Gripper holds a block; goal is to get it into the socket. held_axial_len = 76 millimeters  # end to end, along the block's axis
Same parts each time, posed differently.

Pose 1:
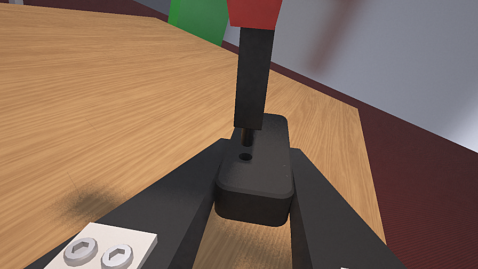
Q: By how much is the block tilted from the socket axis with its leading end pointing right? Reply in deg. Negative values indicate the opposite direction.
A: 0
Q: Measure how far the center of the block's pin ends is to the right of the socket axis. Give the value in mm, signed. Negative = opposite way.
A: 0.0
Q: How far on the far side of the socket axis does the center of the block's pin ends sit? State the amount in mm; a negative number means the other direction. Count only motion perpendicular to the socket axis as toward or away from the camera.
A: 0.0
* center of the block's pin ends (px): (251, 122)
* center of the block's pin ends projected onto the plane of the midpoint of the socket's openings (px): (250, 133)
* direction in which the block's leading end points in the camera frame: [-0.07, 0.88, 0.46]

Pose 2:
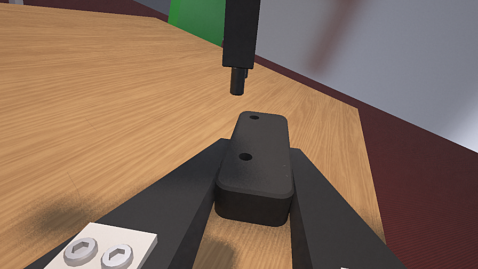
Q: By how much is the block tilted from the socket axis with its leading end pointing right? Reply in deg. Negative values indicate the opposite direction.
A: 0
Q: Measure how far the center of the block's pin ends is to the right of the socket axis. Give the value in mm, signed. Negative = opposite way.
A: -7.8
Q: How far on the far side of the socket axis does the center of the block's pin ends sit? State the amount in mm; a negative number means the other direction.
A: 0.1
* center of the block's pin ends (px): (240, 84)
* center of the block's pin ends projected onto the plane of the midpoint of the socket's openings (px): (236, 132)
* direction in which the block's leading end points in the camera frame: [-0.09, 0.92, 0.37]

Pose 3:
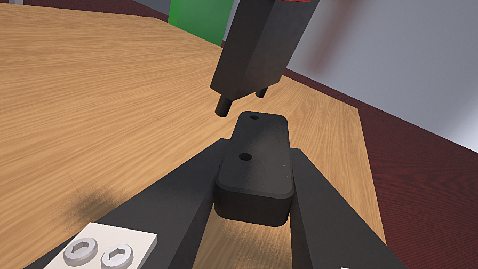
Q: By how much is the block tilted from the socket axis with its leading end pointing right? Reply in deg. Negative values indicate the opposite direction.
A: -18
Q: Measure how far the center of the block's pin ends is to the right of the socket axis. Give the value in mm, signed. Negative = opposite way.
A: -5.7
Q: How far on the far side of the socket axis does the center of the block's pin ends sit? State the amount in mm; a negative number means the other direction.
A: 0.5
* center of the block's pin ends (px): (242, 103)
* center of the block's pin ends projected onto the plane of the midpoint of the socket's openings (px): (240, 132)
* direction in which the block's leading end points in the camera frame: [-0.37, 0.80, 0.48]

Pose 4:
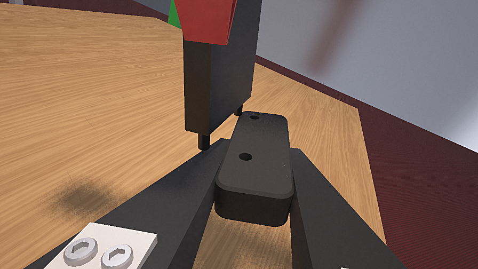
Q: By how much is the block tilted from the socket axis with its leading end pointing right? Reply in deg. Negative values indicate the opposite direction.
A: -1
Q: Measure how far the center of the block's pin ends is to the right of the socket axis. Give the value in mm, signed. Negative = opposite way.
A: -15.3
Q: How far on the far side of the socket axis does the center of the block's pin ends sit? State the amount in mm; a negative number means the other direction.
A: 2.7
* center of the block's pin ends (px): (223, 128)
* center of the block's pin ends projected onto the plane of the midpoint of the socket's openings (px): (223, 129)
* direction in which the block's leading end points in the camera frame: [-0.09, 0.88, 0.46]
